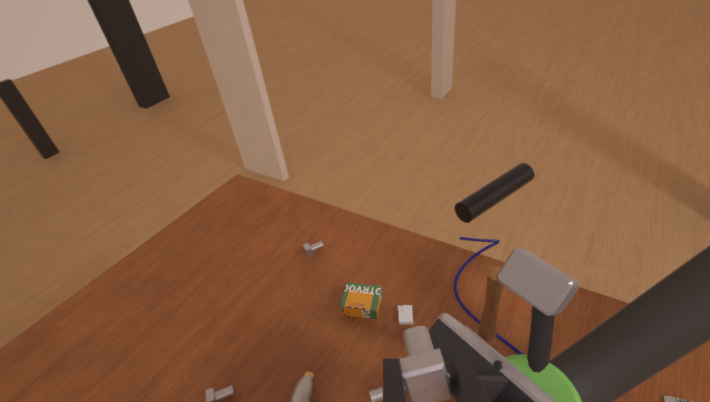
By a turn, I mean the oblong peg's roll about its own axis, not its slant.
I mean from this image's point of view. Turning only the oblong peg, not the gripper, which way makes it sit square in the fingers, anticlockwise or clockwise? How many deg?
Clockwise, 18 degrees
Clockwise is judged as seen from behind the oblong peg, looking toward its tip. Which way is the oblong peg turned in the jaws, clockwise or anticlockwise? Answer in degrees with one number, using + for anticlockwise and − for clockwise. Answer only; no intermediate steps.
+18
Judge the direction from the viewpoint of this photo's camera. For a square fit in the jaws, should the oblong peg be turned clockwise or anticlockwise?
Clockwise
